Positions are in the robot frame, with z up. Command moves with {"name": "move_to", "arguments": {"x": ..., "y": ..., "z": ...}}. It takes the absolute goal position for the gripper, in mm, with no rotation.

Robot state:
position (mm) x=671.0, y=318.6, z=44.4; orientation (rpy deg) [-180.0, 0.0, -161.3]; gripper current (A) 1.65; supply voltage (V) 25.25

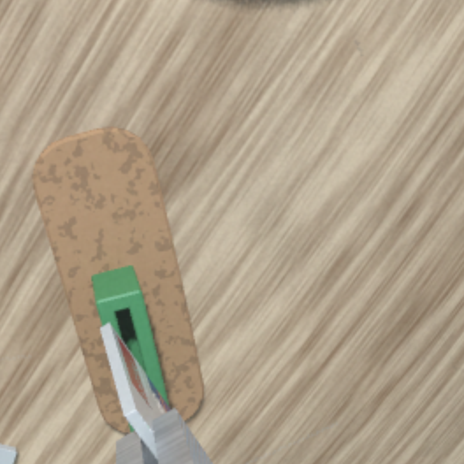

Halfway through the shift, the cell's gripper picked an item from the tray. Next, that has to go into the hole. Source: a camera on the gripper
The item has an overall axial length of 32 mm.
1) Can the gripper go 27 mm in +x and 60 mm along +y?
{"name": "move_to", "arguments": {"x": 698.0, "y": 378.6, "z": 44.4}}
